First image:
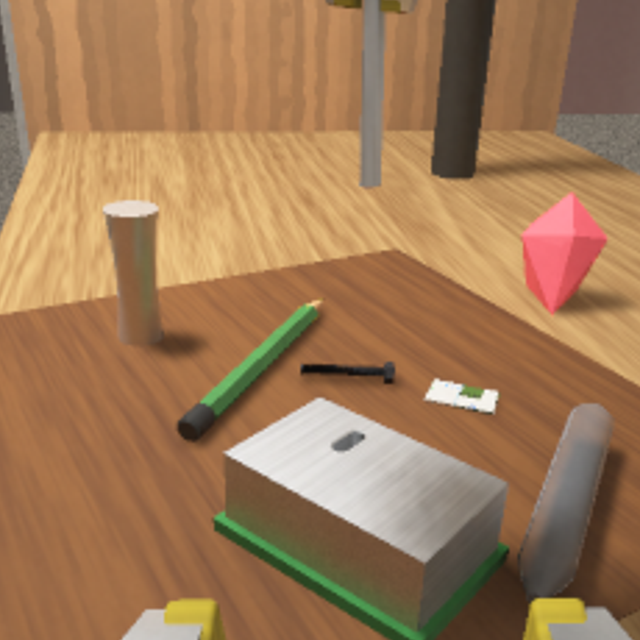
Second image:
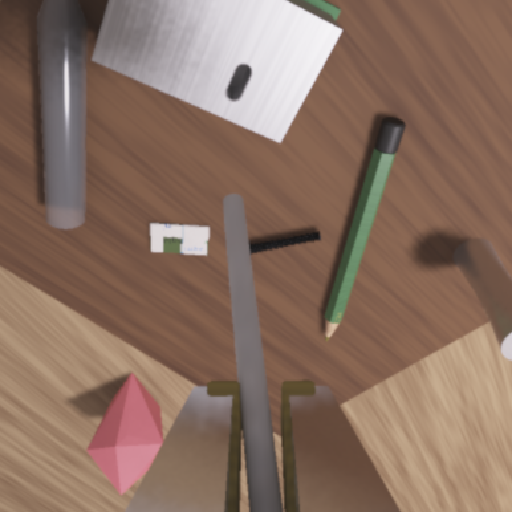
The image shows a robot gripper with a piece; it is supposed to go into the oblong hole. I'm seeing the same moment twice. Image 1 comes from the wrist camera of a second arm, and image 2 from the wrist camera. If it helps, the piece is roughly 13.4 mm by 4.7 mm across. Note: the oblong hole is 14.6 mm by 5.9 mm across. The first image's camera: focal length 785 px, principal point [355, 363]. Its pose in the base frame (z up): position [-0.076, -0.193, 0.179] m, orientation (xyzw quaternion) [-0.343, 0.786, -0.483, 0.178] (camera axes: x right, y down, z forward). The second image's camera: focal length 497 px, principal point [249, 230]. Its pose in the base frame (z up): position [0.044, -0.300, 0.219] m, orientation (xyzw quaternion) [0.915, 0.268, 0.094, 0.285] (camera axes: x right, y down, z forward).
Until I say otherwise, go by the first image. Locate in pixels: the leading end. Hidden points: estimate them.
[370, 186]

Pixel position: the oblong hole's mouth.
[349, 440]

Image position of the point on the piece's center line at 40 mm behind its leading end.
[374, 37]

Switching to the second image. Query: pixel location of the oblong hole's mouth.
[238, 82]

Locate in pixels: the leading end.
[233, 213]

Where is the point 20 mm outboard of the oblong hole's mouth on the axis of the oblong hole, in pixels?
[238, 101]

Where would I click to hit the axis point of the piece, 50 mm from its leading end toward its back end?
[255, 418]

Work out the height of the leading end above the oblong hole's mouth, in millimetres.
86 mm

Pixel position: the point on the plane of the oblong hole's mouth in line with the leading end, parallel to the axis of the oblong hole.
[235, 90]

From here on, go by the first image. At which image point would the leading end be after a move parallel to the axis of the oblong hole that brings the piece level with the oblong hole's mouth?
[354, 436]

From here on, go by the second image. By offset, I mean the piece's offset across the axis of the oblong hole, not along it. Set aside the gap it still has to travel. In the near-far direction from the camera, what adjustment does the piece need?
Move it nearer the camera.

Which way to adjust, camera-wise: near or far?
Near.

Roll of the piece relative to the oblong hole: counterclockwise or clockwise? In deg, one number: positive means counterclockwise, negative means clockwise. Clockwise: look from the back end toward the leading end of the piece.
27

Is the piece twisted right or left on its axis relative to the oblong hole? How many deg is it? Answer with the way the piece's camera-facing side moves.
left, 27°

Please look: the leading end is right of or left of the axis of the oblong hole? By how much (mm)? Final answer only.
left, 1 mm

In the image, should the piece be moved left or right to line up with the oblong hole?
Right

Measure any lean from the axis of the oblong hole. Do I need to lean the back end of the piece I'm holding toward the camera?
Yes.

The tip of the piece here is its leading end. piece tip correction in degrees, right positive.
5

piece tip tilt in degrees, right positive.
-5

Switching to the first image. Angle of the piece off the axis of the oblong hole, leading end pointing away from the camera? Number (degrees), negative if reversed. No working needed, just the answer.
-13

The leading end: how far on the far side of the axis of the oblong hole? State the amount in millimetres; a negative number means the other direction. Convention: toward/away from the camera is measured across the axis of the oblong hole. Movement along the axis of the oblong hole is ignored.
3

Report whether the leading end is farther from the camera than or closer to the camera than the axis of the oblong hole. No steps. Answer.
farther

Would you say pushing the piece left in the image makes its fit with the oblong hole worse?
No

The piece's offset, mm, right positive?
2 mm
